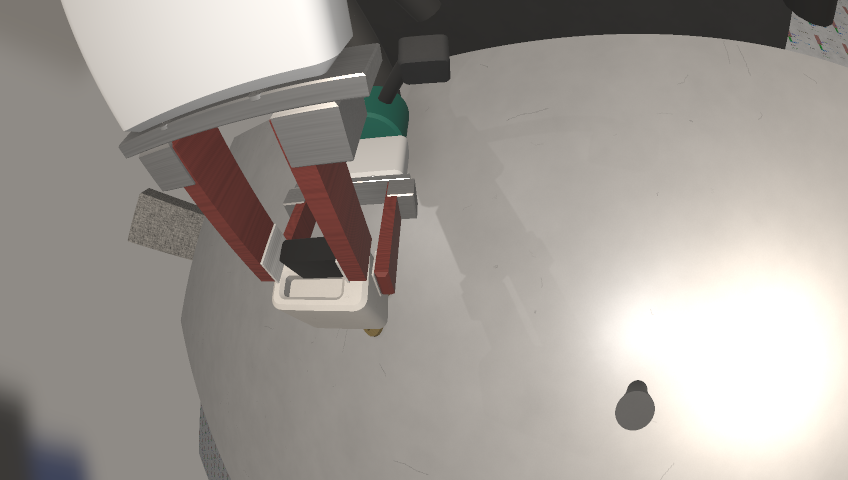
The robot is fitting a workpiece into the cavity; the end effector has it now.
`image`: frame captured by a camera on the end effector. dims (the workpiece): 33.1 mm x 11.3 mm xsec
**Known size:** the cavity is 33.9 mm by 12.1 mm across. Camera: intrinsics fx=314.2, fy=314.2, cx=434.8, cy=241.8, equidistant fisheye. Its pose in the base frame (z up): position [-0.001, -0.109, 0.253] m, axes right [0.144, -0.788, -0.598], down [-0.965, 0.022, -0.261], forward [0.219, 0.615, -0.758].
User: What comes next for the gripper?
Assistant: Swing the workpiece's back end 3° right, pivoting on its leading end. Move the workpiece 13.0 mm left and 7.6 mm toward the bottom of the picture. Then slide it straight in.
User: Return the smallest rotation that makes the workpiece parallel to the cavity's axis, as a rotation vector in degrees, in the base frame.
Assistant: [3, 1, 0]
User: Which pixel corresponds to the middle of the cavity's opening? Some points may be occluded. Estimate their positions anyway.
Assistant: [310, 284]
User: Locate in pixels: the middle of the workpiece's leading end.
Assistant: [331, 267]
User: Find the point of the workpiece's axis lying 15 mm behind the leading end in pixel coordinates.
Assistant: [318, 255]
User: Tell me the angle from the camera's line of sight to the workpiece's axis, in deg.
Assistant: 32
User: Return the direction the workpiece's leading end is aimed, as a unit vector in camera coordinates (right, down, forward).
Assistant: [0.11, 0.43, 0.90]
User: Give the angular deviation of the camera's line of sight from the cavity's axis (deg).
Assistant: 31
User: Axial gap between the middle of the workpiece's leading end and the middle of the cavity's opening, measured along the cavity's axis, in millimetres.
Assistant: 5.5 mm
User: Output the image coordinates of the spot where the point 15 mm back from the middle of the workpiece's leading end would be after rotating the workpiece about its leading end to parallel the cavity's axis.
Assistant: [320, 255]
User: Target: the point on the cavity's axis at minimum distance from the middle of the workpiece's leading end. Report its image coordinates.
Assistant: [306, 281]
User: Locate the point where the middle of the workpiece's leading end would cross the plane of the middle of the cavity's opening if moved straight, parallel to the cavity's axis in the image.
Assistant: [335, 271]
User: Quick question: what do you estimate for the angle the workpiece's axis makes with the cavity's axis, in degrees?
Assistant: 3
